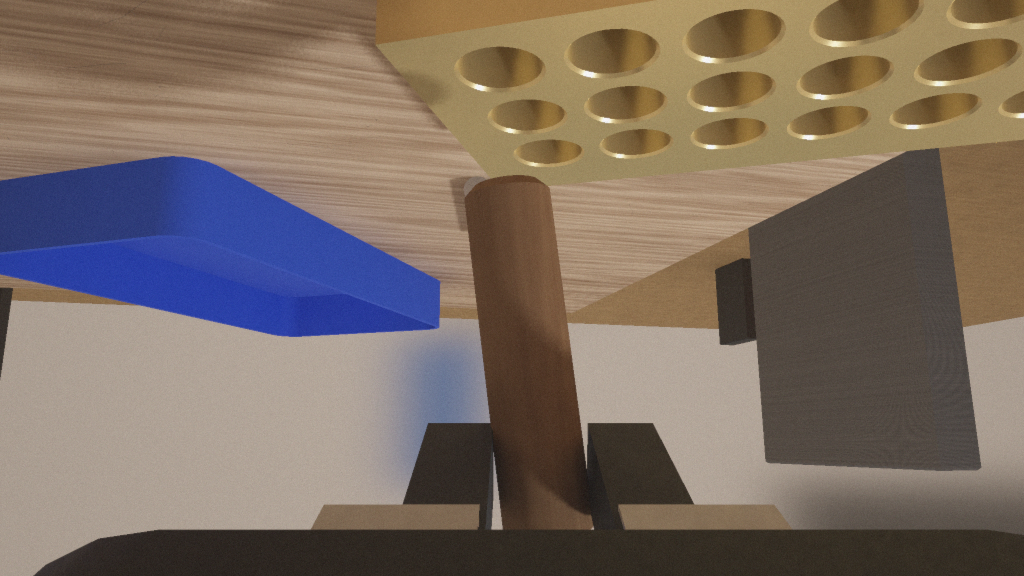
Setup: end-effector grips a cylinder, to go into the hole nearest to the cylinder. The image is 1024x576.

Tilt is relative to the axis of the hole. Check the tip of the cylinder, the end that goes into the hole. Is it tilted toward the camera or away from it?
Toward the camera
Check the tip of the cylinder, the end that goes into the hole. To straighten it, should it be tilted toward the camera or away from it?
Away from it
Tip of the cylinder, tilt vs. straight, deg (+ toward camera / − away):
4°
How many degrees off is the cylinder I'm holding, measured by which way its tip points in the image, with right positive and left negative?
-7°
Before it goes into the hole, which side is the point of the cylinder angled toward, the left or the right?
It's angled toward the left.
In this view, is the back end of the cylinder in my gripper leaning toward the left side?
No
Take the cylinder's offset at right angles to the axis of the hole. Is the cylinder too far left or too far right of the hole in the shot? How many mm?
Right, 1.1 mm
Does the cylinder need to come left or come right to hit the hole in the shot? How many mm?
Left, 1.1 mm
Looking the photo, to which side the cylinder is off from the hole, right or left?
Right
